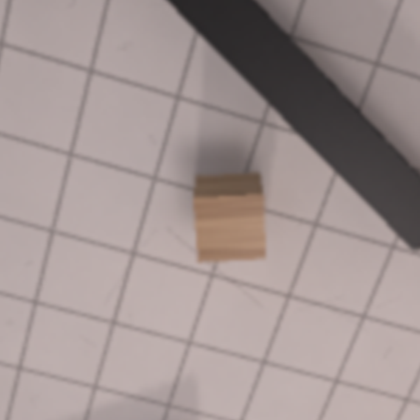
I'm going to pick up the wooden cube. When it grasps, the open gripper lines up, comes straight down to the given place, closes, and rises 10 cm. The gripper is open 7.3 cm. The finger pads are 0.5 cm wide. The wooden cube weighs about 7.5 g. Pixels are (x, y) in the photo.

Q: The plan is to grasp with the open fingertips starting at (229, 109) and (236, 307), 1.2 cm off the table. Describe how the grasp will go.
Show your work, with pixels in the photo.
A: Way in: clear.
The fingers overlap it by 1.1 cm from their tips.
Width at the pads: 2.2 cm
Once gripped, the pads press on it head-on.
Weight: about 7.5 g
Center of mass: (229, 216), 0.1 cm horizontally from the middle of where it's gripped
The pads can hold that.
Answer: It's held firmly, and lifts cleanly.
